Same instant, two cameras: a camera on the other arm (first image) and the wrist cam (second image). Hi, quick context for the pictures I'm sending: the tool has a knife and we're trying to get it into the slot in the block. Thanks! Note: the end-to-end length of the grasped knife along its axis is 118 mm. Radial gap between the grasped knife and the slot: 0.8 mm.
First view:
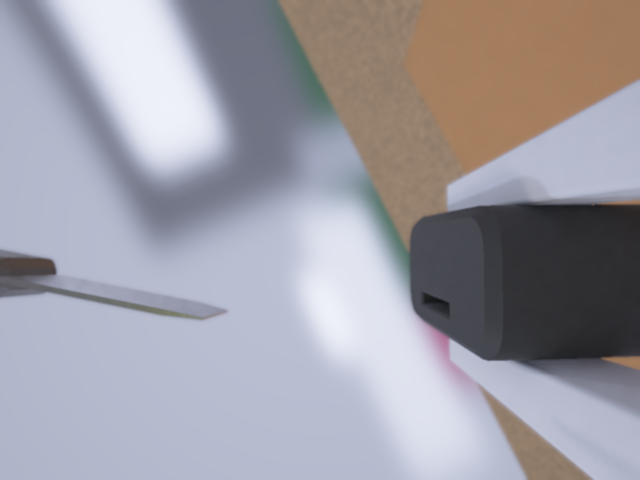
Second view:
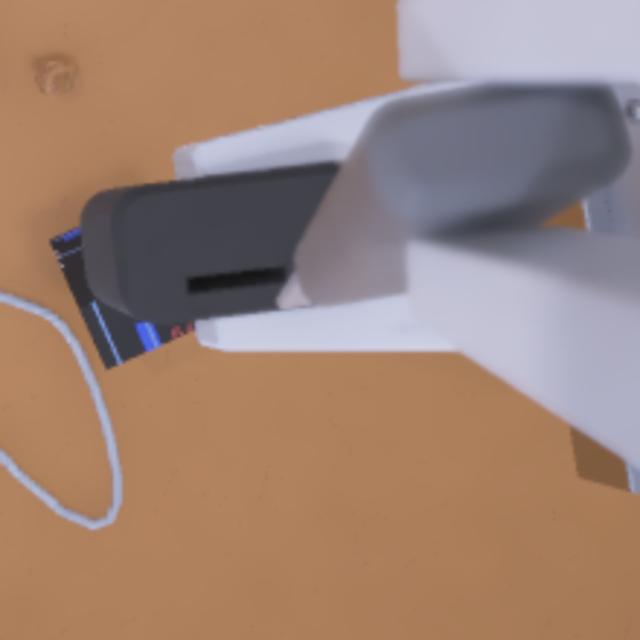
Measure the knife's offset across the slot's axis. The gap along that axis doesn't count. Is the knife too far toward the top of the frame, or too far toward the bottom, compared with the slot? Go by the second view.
Too far toward the bottom

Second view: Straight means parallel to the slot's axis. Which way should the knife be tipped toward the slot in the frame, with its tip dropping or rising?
rising

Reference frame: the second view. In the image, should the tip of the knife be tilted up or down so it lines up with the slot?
up

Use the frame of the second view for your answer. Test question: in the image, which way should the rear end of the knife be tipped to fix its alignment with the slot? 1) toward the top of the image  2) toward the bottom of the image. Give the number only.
2

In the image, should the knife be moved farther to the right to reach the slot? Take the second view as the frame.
No

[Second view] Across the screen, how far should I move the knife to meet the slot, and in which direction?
3.3 mm to the left

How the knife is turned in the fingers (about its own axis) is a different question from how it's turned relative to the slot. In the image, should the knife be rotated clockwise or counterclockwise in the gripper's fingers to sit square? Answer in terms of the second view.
clockwise

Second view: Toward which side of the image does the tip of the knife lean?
Right
